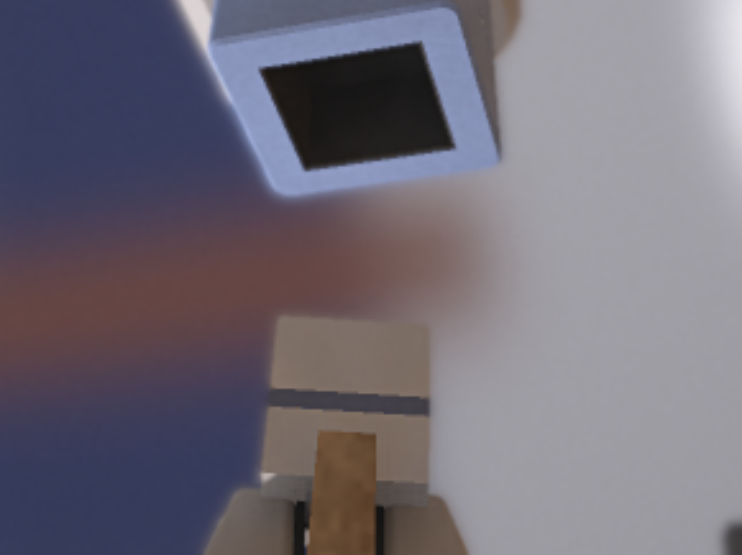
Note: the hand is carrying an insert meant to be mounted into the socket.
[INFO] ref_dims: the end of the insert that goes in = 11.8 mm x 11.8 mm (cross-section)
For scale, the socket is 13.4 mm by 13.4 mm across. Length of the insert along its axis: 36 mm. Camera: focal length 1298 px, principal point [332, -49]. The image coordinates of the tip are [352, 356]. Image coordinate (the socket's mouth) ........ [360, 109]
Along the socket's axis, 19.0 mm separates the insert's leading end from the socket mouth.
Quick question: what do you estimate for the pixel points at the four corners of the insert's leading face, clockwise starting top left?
[280, 314], [427, 323], [419, 395], [283, 387]
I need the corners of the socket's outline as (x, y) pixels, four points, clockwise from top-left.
[262, 70], [419, 44], [452, 147], [306, 169]
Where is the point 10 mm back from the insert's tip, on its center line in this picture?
[345, 480]
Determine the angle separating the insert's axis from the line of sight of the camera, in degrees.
61
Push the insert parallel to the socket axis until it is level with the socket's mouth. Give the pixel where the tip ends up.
[357, 167]
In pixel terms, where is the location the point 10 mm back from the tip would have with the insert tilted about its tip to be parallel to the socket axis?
[349, 478]
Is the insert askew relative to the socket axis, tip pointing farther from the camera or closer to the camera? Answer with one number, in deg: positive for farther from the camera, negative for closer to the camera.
-1
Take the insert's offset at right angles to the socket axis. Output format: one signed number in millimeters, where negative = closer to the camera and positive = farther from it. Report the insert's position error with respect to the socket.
8
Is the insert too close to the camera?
No.
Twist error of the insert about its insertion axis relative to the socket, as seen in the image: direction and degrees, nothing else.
clockwise 16°
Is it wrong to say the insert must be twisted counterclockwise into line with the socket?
No
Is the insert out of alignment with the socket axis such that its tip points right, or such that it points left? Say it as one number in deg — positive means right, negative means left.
+2
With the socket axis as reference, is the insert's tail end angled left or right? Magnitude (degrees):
2° left
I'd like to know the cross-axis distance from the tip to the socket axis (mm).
8
